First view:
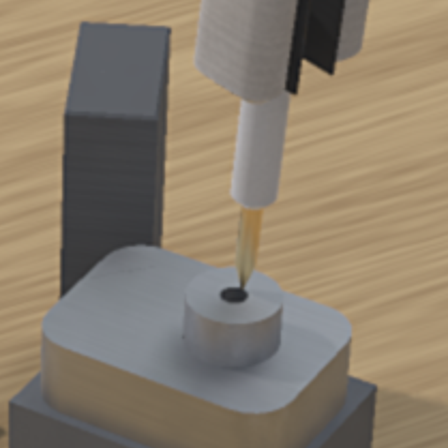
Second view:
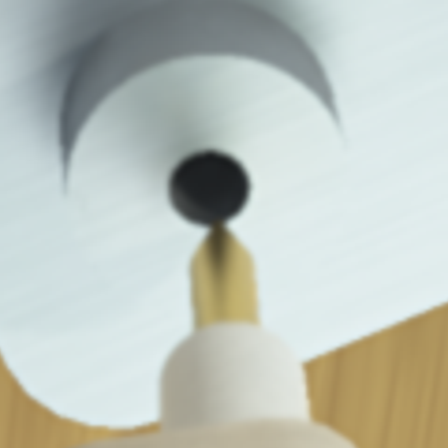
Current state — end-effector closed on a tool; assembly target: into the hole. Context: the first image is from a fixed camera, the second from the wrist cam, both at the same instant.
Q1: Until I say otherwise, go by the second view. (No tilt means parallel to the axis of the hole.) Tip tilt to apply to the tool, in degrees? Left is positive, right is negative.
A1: +2.5°
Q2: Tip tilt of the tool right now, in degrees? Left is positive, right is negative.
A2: -2.5°
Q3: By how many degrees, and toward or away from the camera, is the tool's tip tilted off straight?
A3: 1.6 degrees, toward the camera.
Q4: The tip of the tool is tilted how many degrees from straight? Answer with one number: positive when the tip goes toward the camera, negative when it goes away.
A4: +1.6°
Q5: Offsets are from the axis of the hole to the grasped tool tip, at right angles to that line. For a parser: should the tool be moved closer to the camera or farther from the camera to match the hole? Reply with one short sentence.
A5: It should be moved closer to the camera.
